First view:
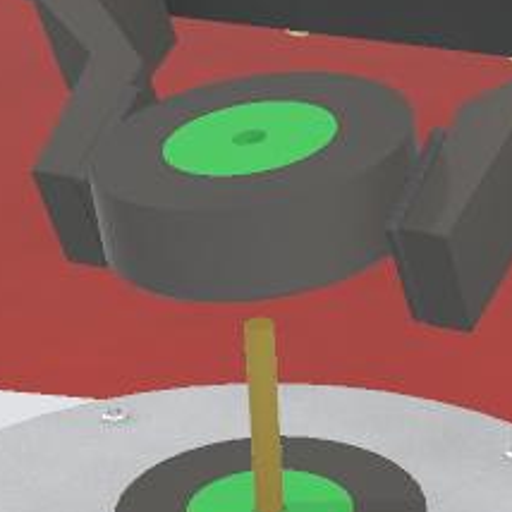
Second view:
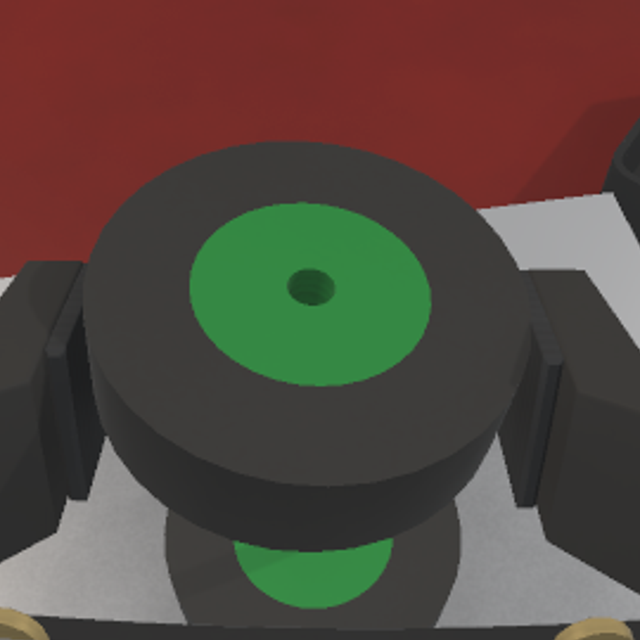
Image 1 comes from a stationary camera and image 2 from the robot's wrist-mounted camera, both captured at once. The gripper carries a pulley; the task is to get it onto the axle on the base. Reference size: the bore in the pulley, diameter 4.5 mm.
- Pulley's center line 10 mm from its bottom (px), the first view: (253, 157)
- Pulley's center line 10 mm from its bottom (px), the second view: (308, 306)
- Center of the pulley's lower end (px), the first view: (265, 228)
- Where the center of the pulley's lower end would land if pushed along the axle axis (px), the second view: (298, 435)
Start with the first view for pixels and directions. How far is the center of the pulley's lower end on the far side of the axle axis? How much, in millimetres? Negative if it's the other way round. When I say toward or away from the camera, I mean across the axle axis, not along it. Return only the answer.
-1.7
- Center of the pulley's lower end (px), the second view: (298, 370)
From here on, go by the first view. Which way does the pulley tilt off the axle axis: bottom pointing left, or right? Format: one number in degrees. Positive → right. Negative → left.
6
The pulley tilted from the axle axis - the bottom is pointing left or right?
Right
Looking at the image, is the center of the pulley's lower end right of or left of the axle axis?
Right
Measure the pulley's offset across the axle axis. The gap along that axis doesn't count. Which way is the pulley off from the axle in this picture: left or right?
right
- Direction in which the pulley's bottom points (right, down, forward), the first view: [0.18, 0.93, 0.32]
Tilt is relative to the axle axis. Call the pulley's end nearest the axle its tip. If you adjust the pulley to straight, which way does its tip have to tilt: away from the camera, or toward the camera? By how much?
Toward the camera, 2 degrees
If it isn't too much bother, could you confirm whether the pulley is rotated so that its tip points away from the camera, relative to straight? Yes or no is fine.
Yes
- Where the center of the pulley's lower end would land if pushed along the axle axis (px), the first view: (271, 329)
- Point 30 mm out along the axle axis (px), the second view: (324, 279)
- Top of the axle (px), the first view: (259, 323)
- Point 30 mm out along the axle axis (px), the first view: (246, 106)
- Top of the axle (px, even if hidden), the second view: (317, 442)
